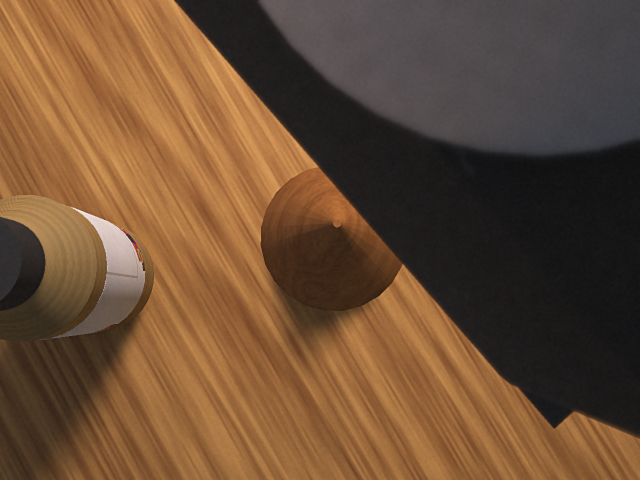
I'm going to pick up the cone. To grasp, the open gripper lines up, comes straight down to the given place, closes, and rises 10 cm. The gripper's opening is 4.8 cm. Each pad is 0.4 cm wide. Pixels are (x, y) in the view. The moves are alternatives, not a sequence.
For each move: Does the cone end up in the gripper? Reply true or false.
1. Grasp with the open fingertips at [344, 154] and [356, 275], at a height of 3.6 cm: false
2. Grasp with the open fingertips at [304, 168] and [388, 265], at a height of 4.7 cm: false
